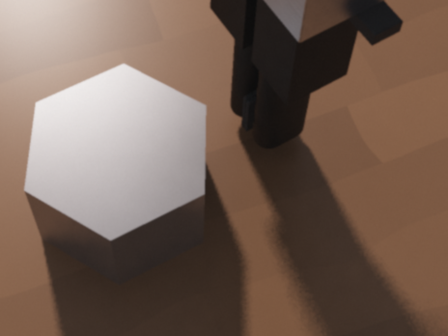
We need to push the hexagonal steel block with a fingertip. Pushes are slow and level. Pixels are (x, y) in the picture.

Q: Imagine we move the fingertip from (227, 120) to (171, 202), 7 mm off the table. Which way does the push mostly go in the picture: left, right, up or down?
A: down

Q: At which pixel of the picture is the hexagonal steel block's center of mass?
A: (121, 173)

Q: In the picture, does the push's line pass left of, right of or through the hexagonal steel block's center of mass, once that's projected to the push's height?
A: Right of it

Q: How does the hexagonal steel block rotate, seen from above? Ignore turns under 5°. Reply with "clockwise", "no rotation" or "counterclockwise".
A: clockwise
